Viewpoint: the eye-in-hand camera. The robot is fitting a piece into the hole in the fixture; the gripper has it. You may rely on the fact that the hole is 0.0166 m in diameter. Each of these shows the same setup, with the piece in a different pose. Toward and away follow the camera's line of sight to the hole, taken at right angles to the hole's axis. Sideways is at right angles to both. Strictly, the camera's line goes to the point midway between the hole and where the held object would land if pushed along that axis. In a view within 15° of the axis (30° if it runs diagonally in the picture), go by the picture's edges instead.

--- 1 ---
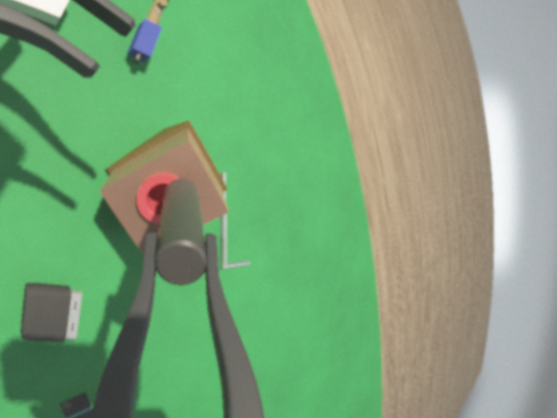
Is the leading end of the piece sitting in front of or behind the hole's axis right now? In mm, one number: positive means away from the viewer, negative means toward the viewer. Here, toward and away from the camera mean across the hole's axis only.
-5.4
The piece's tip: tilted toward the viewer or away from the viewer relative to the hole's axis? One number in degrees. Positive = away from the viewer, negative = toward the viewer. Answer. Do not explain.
0
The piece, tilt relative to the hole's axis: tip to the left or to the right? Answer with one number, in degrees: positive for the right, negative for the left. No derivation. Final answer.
0

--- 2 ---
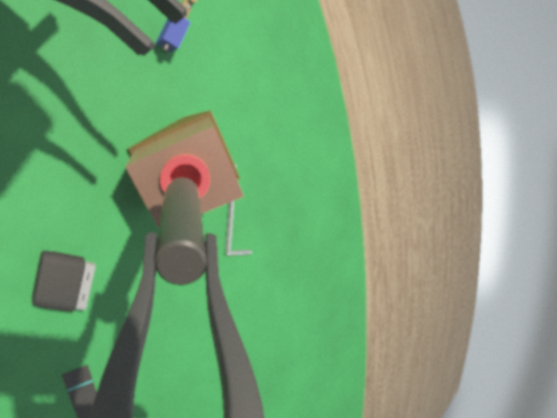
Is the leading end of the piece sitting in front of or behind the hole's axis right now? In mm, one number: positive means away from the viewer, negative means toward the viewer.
1.0
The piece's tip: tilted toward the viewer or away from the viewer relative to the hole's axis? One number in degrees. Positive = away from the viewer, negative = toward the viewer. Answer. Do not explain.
0
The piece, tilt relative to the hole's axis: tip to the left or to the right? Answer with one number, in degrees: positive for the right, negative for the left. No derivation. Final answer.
0

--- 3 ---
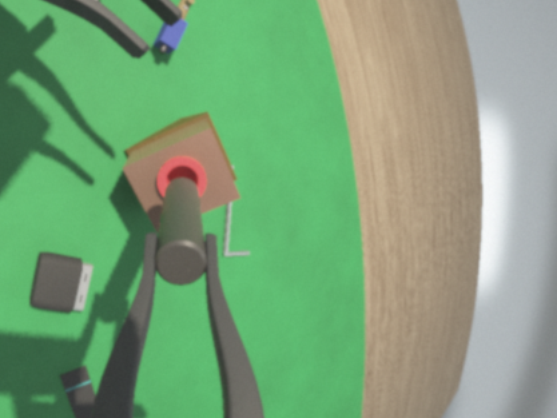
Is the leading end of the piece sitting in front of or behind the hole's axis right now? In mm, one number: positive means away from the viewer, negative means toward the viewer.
0.0
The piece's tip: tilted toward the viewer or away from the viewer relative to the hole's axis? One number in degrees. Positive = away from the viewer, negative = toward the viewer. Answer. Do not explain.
0
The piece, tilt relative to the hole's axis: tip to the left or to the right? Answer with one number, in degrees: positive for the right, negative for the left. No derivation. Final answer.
0

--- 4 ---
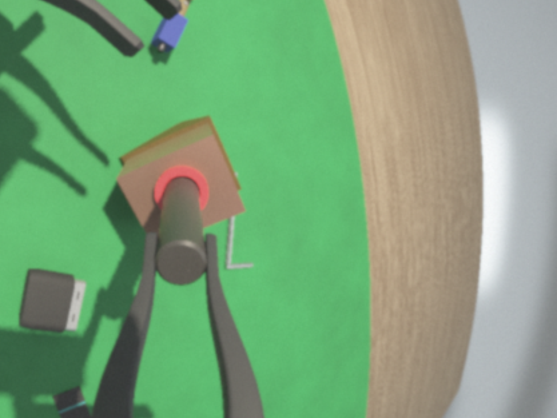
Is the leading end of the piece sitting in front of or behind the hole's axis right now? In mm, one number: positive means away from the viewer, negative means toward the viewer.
-0.1
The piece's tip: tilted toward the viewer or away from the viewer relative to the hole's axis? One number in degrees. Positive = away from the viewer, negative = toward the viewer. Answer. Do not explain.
0
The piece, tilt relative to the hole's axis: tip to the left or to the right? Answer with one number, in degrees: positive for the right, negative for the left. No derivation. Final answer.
0

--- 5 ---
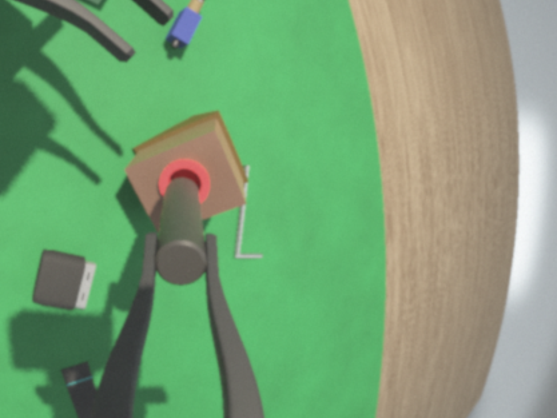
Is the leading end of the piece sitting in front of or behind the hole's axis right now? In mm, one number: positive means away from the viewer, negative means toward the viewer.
-0.1
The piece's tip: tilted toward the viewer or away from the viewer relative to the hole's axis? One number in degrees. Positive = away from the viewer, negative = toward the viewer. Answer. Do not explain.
4
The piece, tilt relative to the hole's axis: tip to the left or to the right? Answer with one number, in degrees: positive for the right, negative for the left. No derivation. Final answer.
-5

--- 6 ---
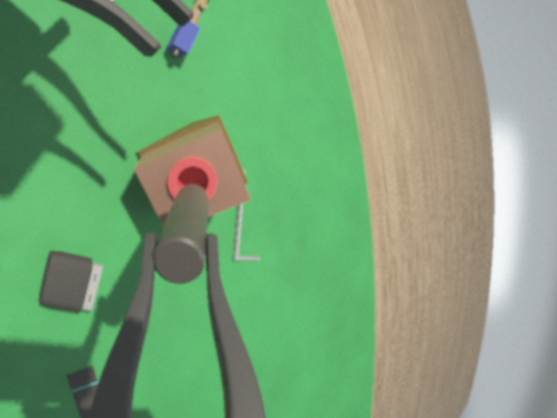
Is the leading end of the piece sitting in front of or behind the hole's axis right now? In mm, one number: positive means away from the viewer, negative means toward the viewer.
3.1
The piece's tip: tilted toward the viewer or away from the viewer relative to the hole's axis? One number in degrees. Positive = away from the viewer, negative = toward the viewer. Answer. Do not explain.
2
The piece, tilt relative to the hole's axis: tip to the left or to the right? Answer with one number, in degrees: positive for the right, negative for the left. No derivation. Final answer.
3

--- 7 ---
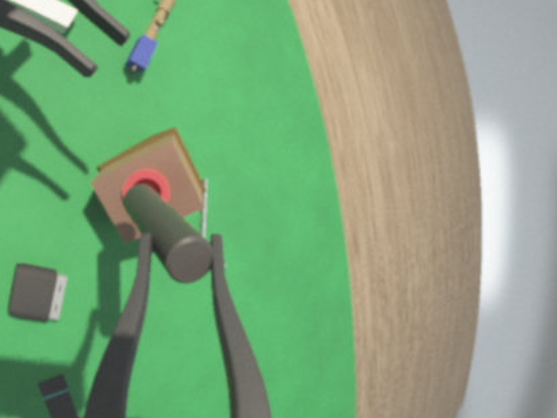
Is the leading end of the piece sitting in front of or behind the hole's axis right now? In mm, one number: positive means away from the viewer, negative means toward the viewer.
-4.4
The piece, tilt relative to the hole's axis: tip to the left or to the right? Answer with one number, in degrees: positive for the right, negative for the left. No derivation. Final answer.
-19
